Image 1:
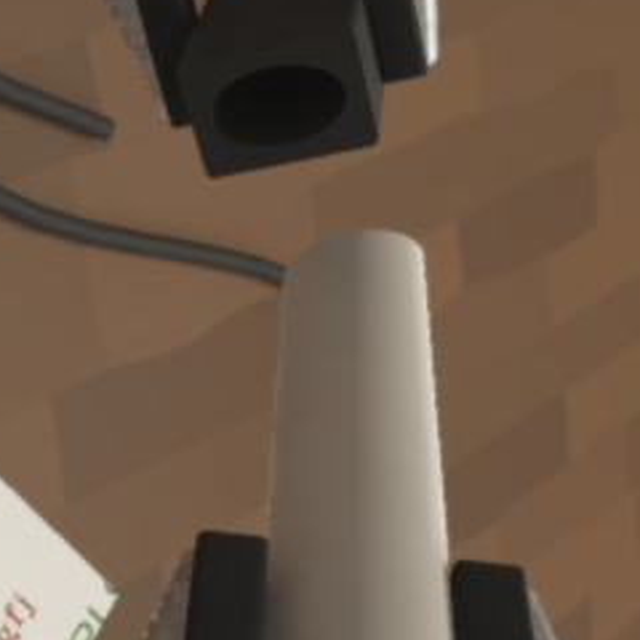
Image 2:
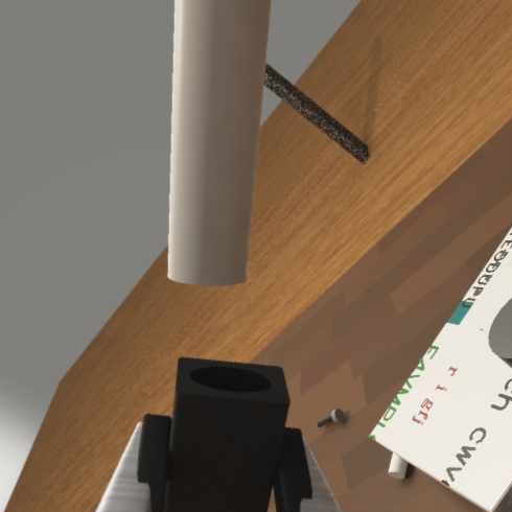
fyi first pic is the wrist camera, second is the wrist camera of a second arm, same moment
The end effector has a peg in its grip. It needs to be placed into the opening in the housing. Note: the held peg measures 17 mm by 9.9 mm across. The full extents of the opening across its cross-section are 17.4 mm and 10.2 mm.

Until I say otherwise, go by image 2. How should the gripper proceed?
Swing the peg's tail end 3 degrees right, pivoting on its tip. Shift the peg 7.9 mm right and 15.8 mm closer to the camera. Then slide it straight in.

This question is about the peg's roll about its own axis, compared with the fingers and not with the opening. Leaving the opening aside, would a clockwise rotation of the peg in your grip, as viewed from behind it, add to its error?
No

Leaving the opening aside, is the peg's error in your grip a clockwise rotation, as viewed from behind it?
No
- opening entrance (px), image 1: (277, 106)
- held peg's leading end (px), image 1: (352, 269)
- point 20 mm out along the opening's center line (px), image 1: (261, 173)
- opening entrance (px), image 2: (231, 379)
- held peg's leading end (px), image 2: (207, 277)
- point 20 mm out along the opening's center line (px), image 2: (245, 287)
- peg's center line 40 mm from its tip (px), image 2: (218, 73)
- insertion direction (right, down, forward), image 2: [-0.08, 0.87, 0.49]
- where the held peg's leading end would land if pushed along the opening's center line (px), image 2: (199, 341)
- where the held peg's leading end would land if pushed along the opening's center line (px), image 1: (359, 213)

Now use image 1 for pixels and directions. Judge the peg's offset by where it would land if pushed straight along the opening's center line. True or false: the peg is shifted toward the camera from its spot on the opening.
False
